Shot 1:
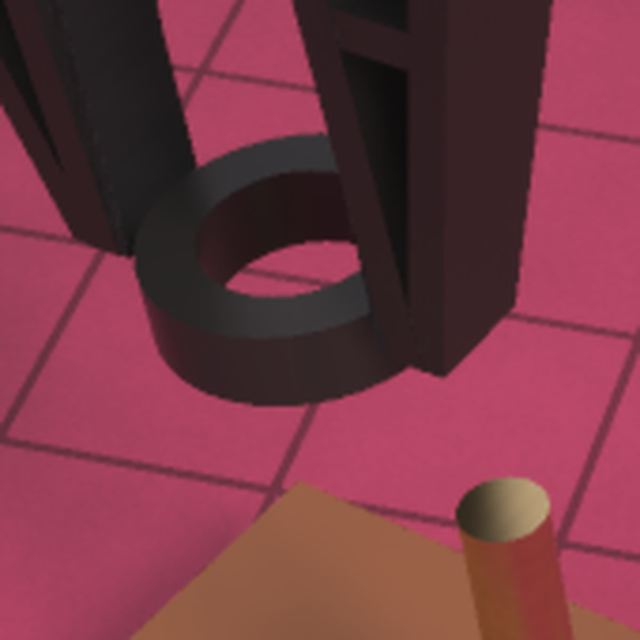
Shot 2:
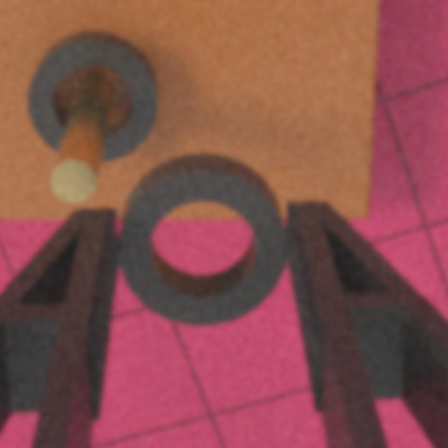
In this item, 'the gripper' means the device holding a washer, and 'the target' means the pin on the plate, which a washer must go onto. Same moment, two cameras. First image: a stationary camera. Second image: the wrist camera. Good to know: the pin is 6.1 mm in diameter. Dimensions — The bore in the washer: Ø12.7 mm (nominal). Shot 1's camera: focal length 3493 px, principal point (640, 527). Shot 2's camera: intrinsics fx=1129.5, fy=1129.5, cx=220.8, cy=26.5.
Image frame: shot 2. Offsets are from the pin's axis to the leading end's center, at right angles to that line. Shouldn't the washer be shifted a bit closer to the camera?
Yes
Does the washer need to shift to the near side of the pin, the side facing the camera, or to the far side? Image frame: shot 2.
near
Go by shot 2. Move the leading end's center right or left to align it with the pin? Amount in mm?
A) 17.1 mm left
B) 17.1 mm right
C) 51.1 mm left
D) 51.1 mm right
A
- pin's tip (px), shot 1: (502, 509)
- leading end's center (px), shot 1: (309, 303)
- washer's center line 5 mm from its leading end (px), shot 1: (295, 244)
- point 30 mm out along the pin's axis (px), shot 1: (430, 138)
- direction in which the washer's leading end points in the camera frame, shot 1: [0.11, 0.72, 0.69]
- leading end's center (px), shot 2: (202, 228)
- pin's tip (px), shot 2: (73, 181)
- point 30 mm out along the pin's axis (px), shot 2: (46, 293)
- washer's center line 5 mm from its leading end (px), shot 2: (202, 246)
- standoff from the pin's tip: 8.3 mm
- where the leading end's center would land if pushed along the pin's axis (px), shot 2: (201, 201)
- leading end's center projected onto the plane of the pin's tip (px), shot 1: (331, 398)
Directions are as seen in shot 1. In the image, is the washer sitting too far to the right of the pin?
No
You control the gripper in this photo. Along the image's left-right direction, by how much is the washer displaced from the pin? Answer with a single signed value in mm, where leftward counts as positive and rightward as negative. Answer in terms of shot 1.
+9.4 mm
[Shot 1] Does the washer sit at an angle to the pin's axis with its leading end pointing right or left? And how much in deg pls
left, 0.1 deg
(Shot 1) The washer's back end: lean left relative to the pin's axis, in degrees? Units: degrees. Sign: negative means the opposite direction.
-0.1
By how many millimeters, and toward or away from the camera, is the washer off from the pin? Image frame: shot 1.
14.3 mm away from the camera.
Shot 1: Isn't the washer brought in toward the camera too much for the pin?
No
